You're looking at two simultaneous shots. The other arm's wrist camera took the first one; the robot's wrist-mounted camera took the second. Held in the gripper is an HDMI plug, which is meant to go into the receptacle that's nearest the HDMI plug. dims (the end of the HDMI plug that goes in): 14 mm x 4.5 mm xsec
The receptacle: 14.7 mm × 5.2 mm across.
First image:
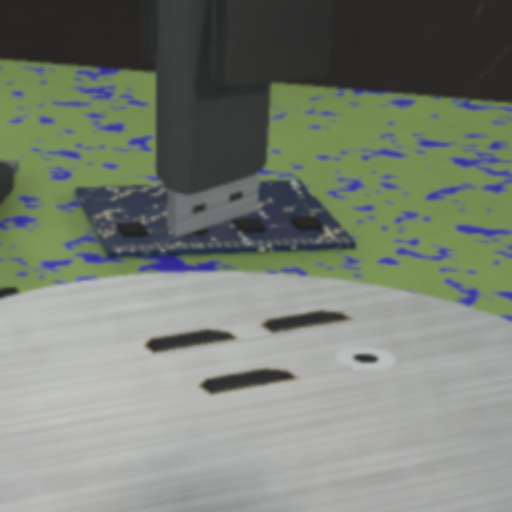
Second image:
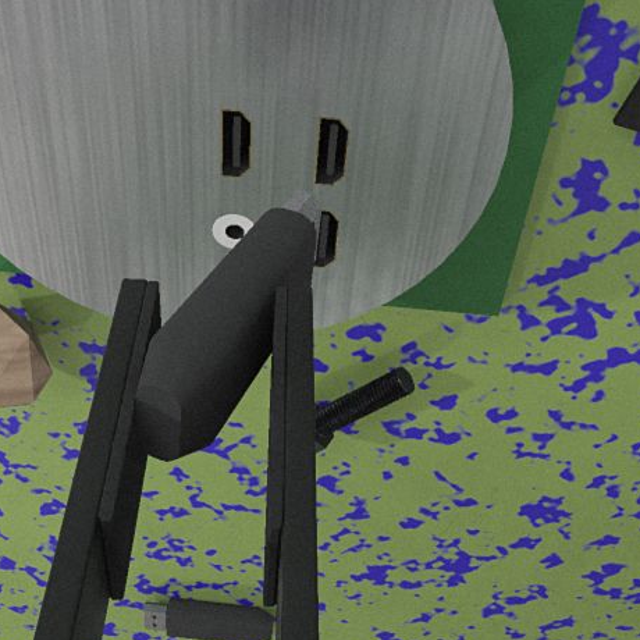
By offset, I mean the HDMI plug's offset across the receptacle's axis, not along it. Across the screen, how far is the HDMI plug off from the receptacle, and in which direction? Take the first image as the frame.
2.6 mm to the right
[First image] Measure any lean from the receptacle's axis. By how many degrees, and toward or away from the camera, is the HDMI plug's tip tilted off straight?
20 degrees, away from the camera.
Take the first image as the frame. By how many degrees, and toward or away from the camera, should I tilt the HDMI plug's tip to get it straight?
20 degrees, toward the camera.
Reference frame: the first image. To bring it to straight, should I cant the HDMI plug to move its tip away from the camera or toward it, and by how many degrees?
Tip toward the camera, 20°
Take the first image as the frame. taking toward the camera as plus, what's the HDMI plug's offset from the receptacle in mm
+2.5 mm
